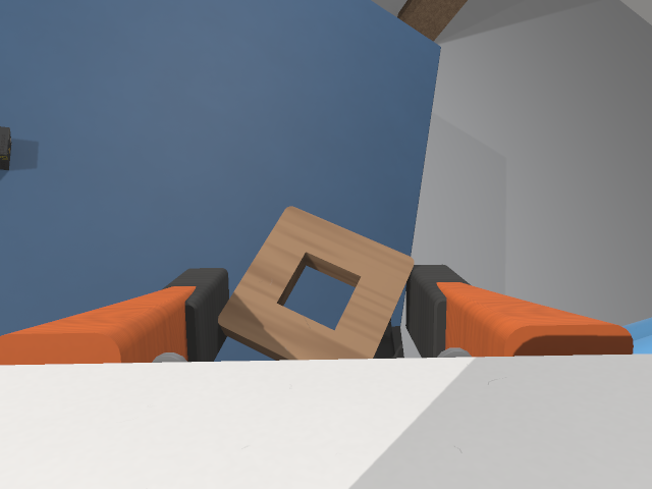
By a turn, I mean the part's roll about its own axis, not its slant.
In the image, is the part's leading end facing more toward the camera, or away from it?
away
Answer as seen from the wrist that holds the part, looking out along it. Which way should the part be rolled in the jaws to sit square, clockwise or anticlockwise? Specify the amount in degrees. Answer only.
27° anticlockwise
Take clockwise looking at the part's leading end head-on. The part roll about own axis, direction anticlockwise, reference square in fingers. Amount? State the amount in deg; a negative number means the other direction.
27
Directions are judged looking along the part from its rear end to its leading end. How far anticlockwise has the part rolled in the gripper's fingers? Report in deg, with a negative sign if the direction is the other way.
-27
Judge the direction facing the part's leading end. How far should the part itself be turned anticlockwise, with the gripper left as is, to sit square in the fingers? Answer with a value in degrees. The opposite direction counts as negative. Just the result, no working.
-27
